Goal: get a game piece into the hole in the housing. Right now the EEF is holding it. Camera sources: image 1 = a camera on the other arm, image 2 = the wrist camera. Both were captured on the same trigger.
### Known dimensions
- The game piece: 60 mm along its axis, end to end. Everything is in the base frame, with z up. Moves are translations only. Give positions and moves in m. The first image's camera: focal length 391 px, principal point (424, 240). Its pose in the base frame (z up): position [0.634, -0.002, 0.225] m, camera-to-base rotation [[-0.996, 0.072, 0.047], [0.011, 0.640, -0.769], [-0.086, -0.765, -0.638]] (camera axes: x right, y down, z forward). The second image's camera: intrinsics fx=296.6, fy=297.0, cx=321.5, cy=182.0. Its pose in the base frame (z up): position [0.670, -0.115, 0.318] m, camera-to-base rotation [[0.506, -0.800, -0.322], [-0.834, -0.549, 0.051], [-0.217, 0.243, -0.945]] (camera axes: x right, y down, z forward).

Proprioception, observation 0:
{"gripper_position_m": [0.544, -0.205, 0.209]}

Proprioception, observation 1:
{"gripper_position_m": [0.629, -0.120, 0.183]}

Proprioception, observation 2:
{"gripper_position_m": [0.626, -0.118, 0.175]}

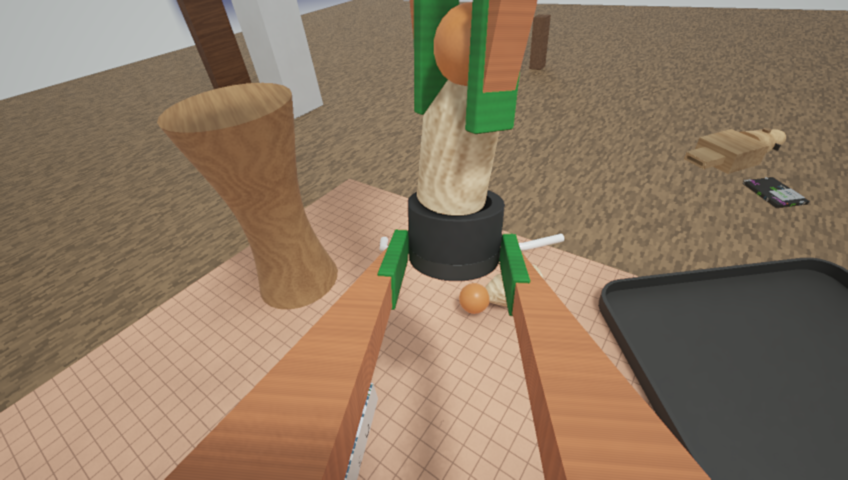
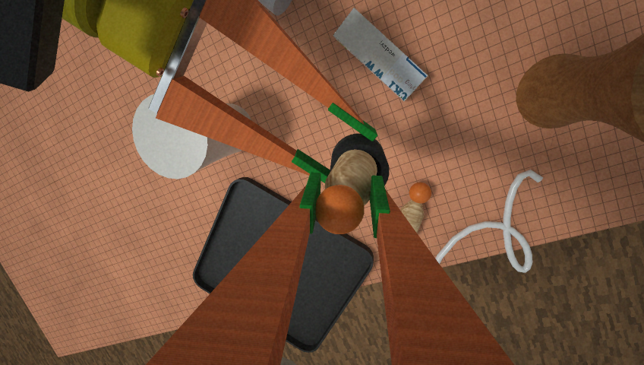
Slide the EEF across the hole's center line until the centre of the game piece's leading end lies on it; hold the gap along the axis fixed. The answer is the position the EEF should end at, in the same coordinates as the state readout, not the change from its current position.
[0.624, -0.121, 0.174]
